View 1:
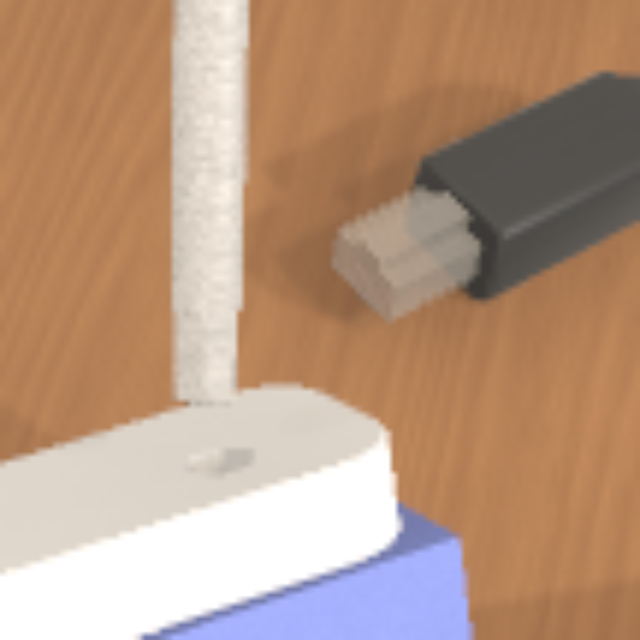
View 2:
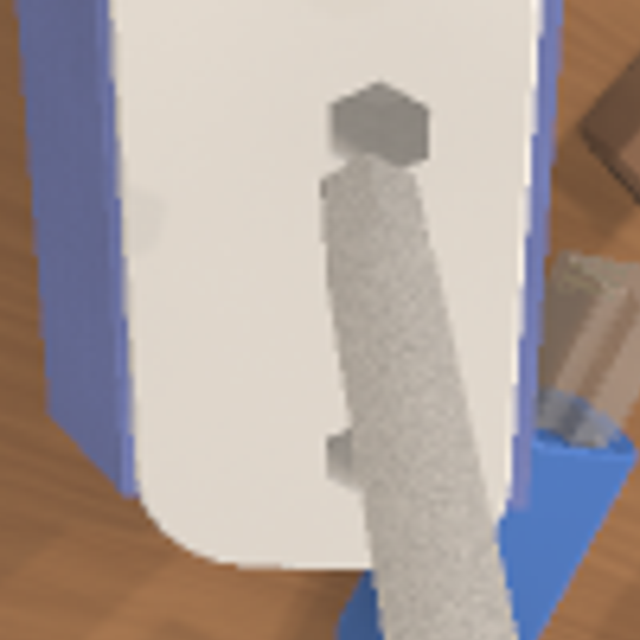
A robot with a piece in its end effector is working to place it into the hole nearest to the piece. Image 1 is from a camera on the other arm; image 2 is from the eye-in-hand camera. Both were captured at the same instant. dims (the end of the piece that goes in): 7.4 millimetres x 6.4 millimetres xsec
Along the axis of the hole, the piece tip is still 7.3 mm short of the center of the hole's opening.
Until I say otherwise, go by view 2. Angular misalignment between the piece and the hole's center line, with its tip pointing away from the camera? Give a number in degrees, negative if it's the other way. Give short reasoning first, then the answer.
Tip at [368, 198]
30 mm back along its center line: [413, 439]
If it were straight, that would be at [358, 489]
The difference has a component of 47.5 px towards the camera
At about 12.59 px/mm, that's 47.5 / 12.59 = 3.8 mm
Its back end leans asin(3.8 / 30) = 7° that way, so its tip points away from the camera
Answer: 7

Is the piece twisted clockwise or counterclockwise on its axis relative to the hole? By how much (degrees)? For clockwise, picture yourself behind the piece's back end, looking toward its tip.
1° counterclockwise
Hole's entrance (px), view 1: [220, 461]
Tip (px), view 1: [204, 395]
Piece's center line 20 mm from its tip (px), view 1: [207, 213]
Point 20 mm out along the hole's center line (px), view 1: [192, 281]
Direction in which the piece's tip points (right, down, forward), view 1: [0.01, 0.93, 0.36]
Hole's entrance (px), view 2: [379, 131]
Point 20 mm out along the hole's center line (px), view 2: [374, 310]
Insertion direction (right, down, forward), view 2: [-0.02, -0.76, 0.65]
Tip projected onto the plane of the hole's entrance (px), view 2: [370, 136]
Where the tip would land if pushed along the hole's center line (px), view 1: [214, 460]
